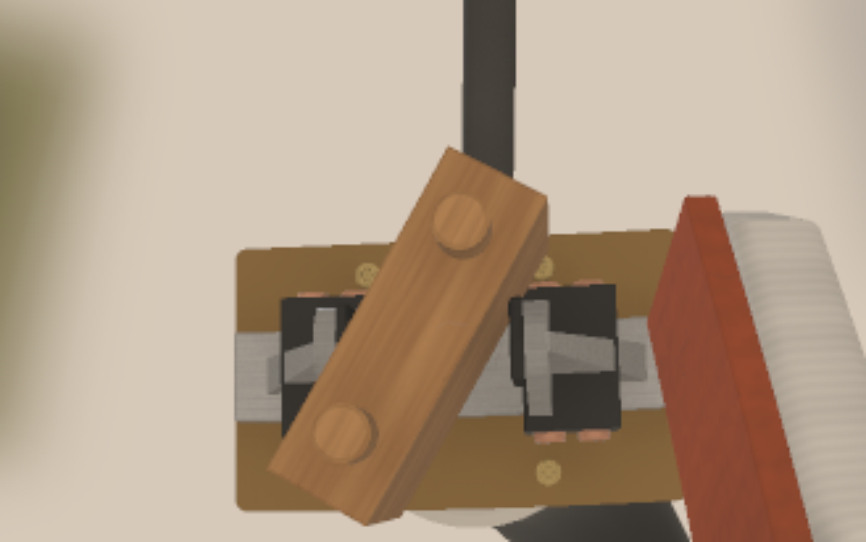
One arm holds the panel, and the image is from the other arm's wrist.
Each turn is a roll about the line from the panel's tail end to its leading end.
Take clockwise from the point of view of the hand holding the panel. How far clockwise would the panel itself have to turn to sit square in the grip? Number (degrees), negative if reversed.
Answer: 31
